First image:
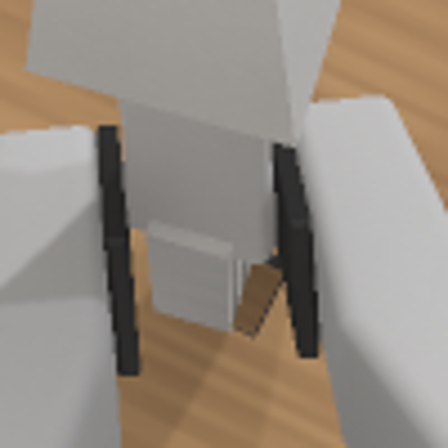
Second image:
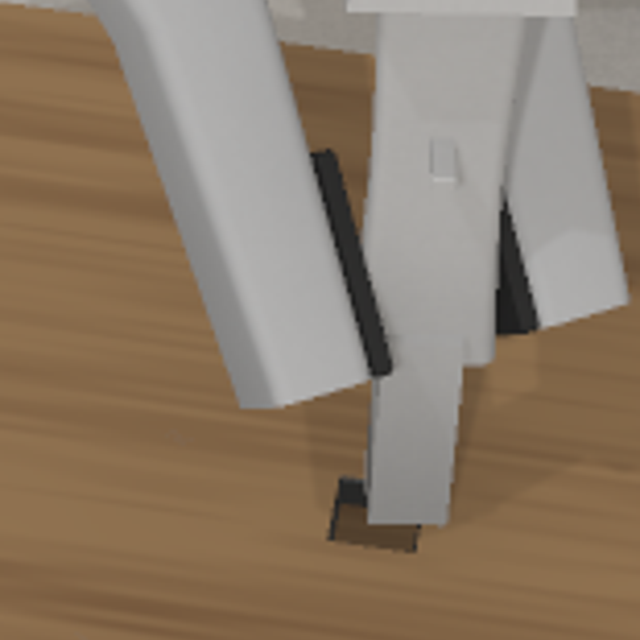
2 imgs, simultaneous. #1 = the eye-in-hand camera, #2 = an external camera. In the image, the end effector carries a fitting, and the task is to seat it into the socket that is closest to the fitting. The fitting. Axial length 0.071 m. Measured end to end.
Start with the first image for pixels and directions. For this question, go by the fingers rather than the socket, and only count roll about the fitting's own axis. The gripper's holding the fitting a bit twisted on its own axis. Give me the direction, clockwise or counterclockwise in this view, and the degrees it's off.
Clockwise, 23°
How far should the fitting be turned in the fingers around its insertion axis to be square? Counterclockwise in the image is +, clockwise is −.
23°
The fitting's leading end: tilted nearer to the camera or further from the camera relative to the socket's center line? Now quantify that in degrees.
0°
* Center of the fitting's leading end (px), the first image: (203, 286)
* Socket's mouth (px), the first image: (234, 281)
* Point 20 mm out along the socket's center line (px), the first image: (234, 197)
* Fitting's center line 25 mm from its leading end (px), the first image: (198, 178)
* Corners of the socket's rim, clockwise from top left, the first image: (216, 228), (289, 264), (252, 334), (179, 298)
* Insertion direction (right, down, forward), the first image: [0.04, 0.40, 0.91]
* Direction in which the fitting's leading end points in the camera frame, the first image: [0.04, 0.40, 0.91]
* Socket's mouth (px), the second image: (377, 514)
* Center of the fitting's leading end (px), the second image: (405, 496)
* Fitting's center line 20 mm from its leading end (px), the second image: (423, 307)
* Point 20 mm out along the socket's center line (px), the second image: (394, 325)
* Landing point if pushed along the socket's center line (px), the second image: (405, 502)
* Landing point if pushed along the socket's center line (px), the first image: (203, 288)
